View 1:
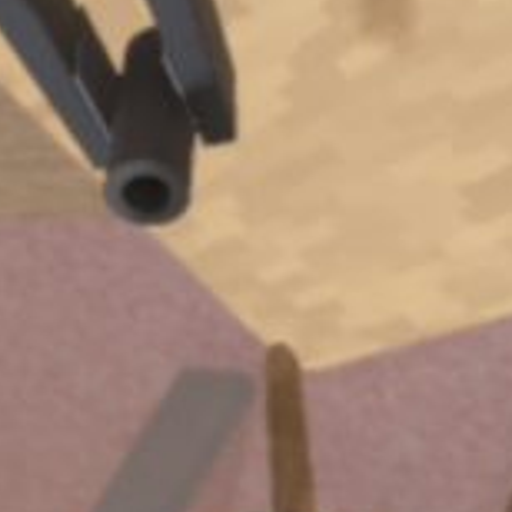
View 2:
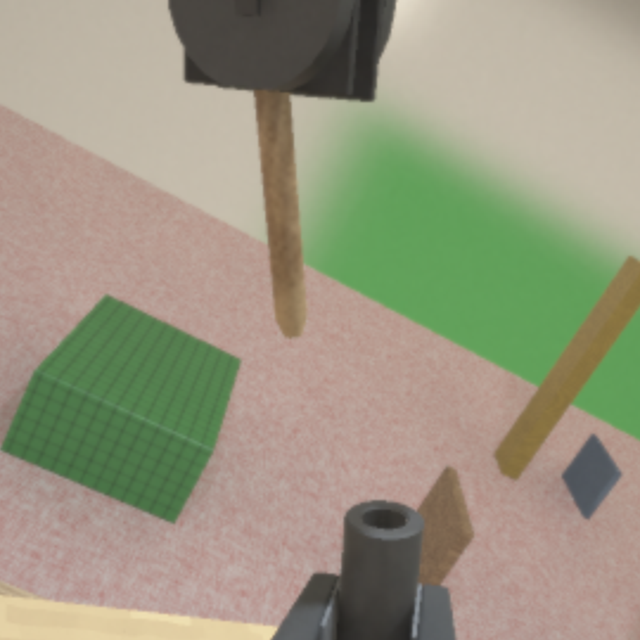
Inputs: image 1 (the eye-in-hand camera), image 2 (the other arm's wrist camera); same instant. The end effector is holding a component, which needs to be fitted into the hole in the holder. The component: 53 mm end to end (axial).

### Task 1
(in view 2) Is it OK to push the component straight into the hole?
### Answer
No. Tilt the component's back end 7° right and 5° away from the camera, pivoting on its tip. Shift the component 15.4 mm right and 10.4 mm toward the camera. Then push it straight in.
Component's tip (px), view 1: (279, 350)
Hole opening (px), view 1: (146, 196)
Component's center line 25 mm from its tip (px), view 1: (293, 500)
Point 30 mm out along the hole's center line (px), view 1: (126, 364)
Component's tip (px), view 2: (292, 335)
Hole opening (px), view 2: (384, 517)
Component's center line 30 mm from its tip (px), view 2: (275, 127)
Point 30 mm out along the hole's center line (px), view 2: (401, 319)
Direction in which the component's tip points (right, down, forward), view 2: [0.04, 0.93, 0.38]
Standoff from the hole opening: 24.2 mm
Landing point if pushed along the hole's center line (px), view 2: (286, 481)
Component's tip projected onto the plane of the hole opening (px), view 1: (281, 218)
